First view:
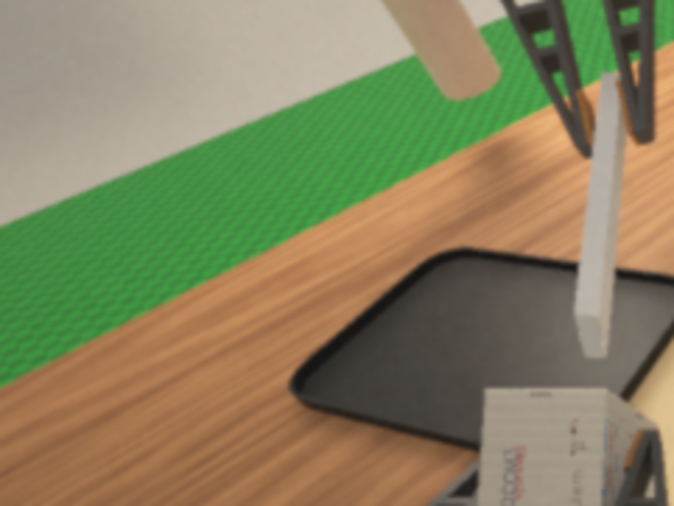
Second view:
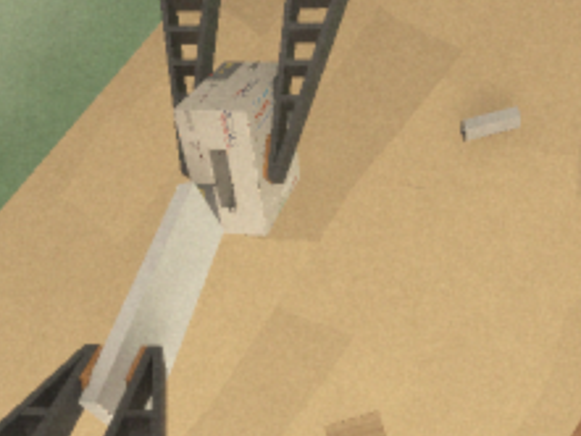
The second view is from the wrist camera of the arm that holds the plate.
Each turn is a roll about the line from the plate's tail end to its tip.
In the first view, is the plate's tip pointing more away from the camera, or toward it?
Toward
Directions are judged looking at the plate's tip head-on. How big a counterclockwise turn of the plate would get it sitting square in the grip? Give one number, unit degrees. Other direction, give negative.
19
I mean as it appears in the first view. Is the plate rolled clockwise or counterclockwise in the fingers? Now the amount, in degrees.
19° clockwise
